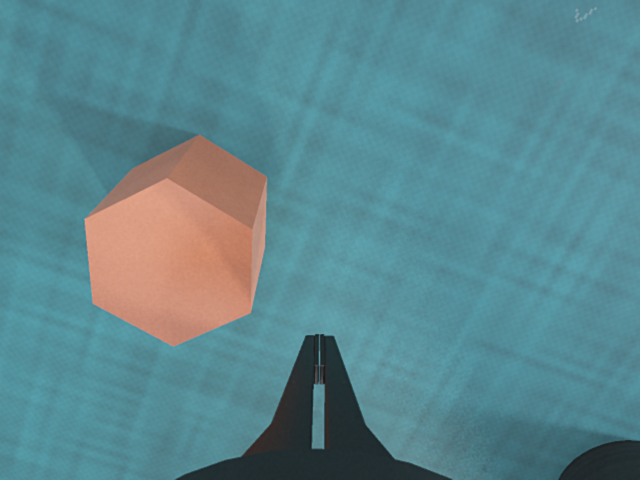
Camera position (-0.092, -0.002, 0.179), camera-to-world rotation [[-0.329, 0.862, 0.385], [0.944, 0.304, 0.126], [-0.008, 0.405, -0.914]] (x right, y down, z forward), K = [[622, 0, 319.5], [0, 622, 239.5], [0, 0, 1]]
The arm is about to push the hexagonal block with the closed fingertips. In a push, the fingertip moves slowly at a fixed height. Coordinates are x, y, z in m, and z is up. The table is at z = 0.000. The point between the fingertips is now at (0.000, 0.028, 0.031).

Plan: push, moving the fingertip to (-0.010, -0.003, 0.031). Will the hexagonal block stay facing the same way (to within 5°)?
Yes.

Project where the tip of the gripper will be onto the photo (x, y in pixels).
(220, 278)

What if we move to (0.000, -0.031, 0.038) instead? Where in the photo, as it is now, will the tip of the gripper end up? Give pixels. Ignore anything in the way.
(101, 293)

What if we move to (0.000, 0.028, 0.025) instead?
(319, 330)
